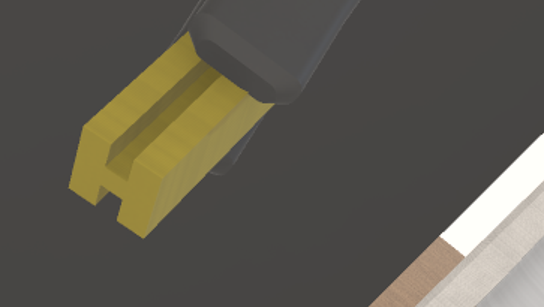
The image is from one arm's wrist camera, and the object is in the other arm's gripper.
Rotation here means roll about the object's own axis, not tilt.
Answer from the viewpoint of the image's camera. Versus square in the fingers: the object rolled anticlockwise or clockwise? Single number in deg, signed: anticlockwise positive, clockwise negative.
16
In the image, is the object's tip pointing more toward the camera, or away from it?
Toward
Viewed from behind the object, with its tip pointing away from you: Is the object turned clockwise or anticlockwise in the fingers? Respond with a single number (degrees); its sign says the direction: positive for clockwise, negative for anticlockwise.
16
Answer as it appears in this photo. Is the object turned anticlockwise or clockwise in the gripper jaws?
Anticlockwise
